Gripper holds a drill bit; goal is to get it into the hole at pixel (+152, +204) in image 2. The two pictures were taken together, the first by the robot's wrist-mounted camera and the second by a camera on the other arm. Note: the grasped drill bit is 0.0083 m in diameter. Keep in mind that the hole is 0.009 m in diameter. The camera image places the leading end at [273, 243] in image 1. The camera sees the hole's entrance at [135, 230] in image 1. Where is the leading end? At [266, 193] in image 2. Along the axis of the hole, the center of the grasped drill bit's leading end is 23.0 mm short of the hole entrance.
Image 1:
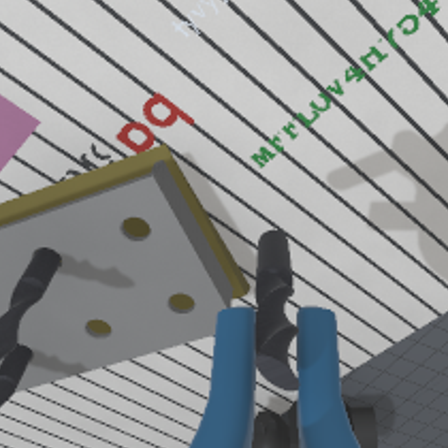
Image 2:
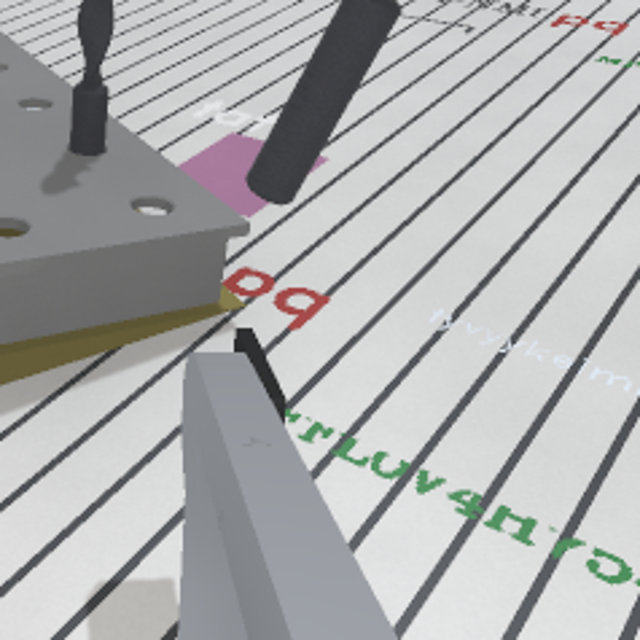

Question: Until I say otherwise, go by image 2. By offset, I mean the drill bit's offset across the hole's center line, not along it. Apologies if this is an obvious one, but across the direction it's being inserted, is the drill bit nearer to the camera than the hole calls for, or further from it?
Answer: nearer
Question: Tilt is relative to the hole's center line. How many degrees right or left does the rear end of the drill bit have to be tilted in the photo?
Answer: 19° left.
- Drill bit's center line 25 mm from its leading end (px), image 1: [274, 271]
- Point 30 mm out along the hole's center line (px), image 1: [112, 289]
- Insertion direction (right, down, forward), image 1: [0.00, -0.55, 0.84]
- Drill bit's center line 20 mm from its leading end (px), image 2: [329, 82]
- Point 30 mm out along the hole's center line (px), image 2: [166, 65]
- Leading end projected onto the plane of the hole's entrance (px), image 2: [246, 316]
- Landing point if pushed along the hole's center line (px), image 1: [274, 201]
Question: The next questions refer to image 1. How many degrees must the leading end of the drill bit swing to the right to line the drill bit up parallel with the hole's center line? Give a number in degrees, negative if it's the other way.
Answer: -3
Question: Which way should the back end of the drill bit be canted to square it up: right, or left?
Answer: It should be canted right.
